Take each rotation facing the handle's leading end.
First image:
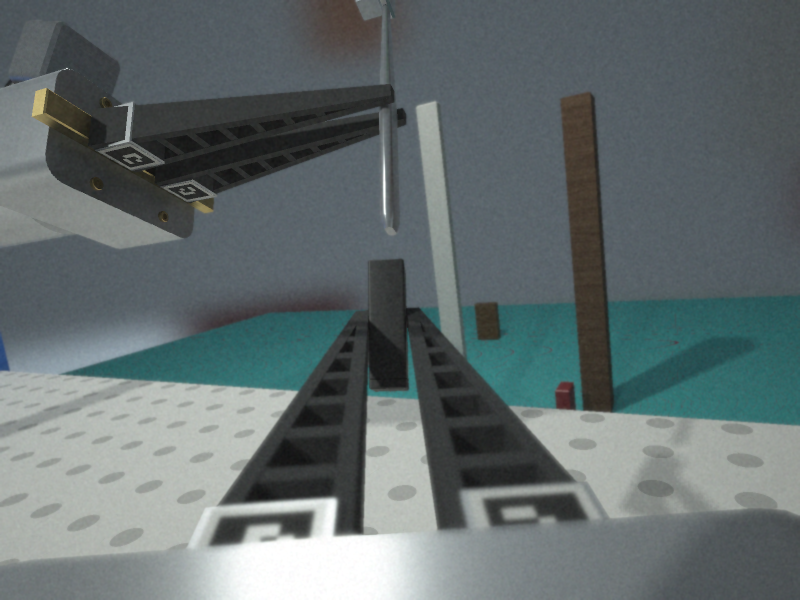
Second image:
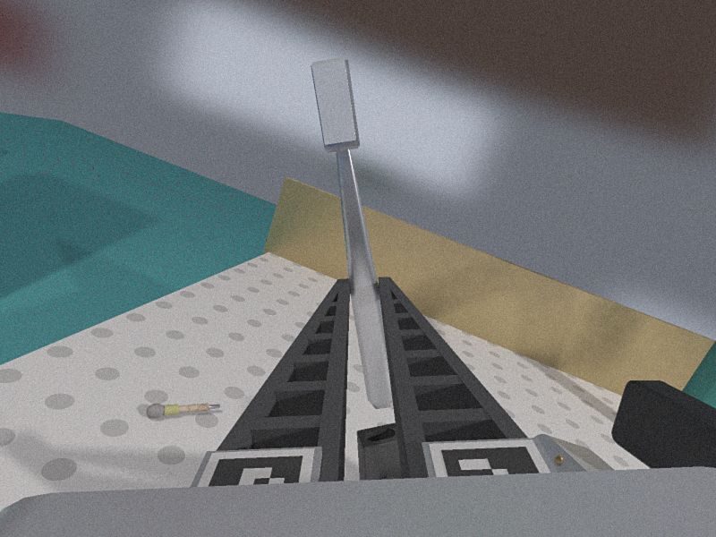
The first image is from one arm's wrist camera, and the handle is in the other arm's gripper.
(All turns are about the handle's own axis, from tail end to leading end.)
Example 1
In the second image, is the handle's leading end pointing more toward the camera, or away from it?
away
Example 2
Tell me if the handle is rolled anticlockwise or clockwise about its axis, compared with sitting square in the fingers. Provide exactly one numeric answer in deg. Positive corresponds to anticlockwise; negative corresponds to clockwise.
0
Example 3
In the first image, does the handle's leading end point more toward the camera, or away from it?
toward
